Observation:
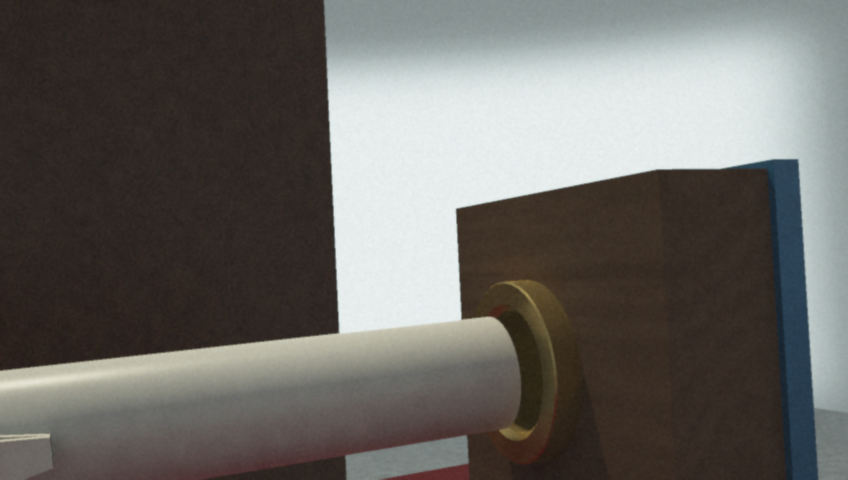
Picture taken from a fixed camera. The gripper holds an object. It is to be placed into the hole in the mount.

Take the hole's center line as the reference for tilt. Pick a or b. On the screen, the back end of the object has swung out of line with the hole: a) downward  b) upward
a
